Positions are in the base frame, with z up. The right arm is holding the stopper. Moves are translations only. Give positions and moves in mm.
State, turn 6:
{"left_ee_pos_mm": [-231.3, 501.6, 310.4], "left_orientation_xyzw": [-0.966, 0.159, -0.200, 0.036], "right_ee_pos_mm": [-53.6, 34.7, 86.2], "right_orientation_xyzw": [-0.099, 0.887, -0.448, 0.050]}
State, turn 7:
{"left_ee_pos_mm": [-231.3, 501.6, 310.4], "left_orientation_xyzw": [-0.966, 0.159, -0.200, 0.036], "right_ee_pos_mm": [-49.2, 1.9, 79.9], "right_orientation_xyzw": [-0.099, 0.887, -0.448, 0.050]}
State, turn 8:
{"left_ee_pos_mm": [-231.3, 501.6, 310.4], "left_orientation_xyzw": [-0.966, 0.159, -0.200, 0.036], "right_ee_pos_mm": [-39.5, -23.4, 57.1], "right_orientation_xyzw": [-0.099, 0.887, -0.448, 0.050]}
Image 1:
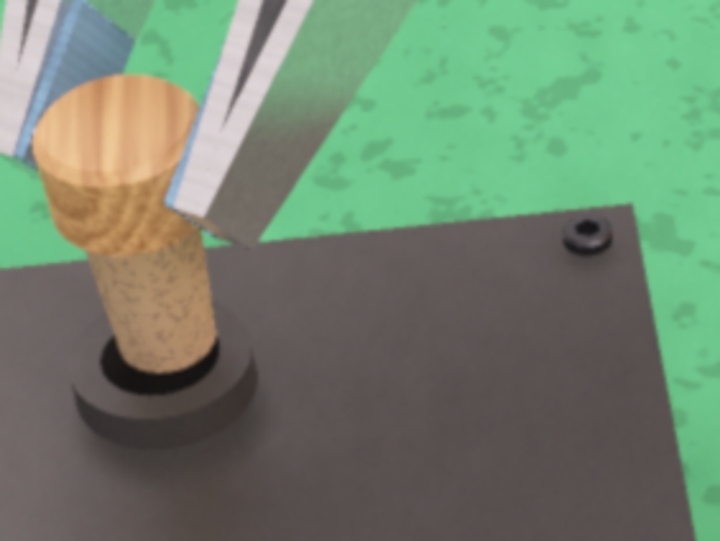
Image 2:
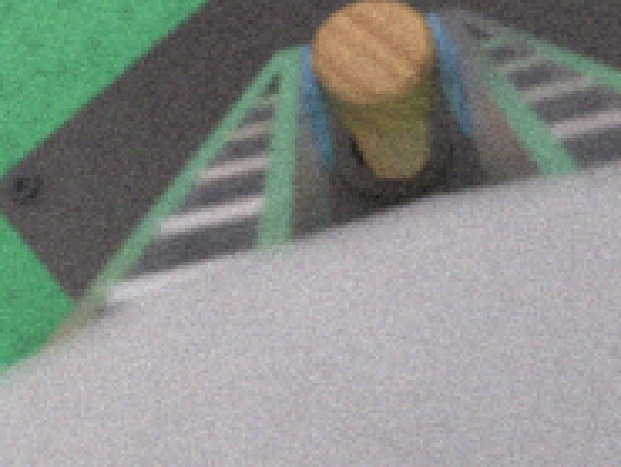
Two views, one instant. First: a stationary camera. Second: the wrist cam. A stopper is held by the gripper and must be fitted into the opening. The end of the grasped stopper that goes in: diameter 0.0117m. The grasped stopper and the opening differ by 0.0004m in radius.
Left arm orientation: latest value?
[-0.966, 0.159, -0.200, 0.036]

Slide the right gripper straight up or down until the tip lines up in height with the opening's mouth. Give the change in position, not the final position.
[0.0, 0.0, -0.3]
